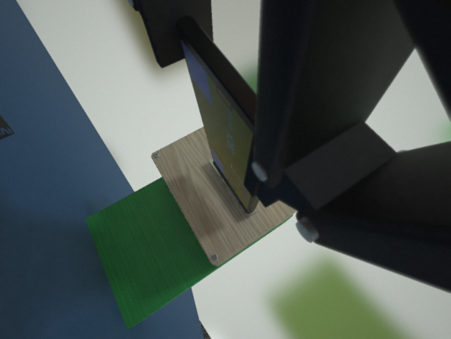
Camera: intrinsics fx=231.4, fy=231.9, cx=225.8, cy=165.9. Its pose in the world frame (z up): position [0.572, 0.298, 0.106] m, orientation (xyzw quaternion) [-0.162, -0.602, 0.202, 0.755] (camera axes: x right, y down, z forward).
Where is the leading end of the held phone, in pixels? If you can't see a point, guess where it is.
(232, 182)

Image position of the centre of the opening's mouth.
(232, 184)

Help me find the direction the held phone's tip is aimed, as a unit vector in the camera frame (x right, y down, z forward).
[0.04, 0.33, 0.94]

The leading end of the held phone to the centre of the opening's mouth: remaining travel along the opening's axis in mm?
Hard to tell from this far: about 5 to 27 mm. A closer look would settle it.

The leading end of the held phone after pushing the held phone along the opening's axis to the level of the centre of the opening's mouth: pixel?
(232, 187)

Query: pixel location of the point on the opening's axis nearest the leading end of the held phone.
(232, 179)

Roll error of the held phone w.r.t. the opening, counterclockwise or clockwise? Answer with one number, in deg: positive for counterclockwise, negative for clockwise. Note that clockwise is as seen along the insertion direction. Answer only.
0.0

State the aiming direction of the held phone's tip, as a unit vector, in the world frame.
[-0.95, 0.31, 0.08]

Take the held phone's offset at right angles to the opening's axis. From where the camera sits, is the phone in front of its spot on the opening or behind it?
in front

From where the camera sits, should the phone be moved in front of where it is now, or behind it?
behind

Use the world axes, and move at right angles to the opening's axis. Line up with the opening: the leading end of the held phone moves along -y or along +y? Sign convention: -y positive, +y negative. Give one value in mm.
+2.2

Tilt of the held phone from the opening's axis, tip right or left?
Right

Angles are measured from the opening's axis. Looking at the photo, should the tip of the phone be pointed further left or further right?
It should be pointed further left.

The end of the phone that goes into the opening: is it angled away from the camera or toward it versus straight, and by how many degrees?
Away from the camera, 5.2°

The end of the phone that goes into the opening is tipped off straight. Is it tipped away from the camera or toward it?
away

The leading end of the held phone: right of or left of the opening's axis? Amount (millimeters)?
0.3 mm right
